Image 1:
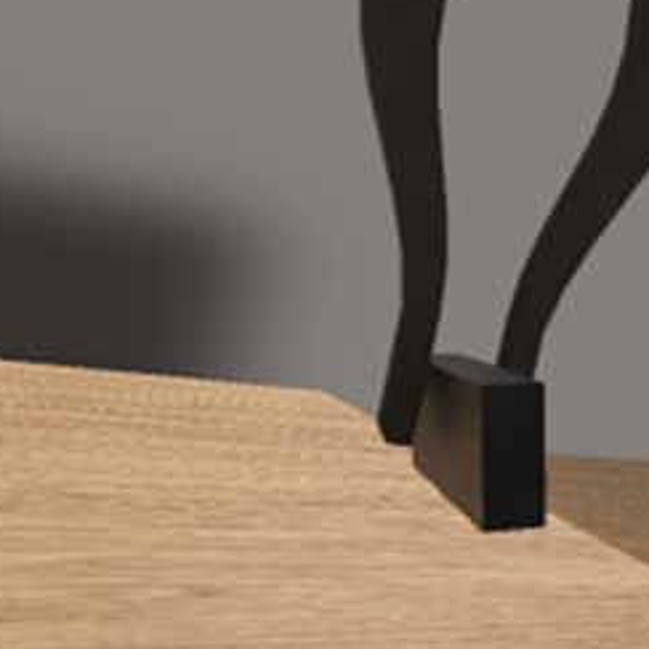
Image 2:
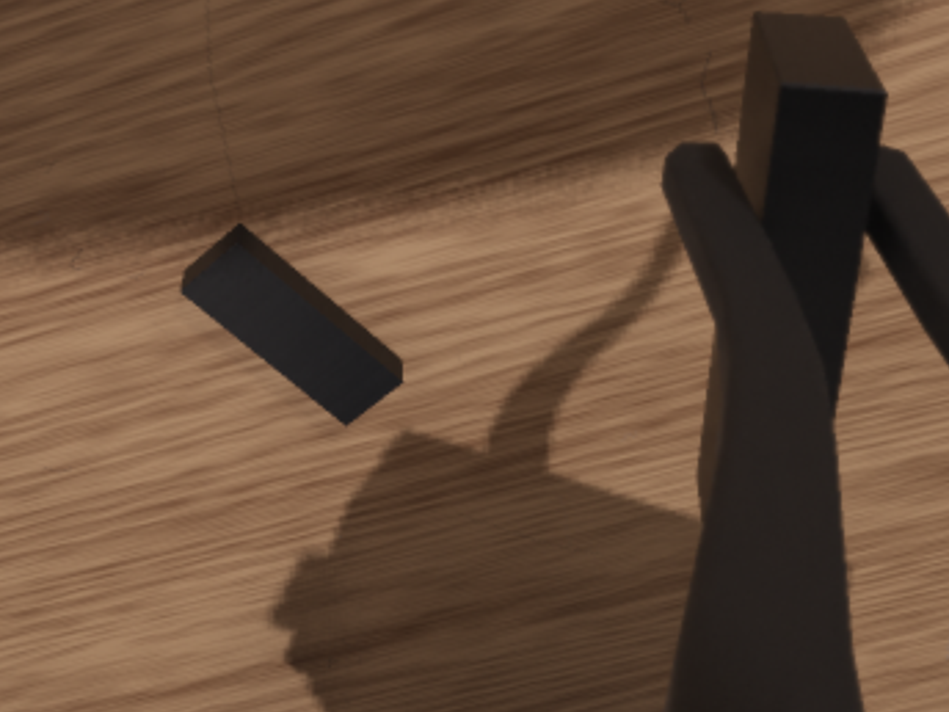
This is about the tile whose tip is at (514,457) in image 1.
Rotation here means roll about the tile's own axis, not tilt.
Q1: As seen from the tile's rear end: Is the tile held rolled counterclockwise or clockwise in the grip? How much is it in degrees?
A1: clockwise, 11°
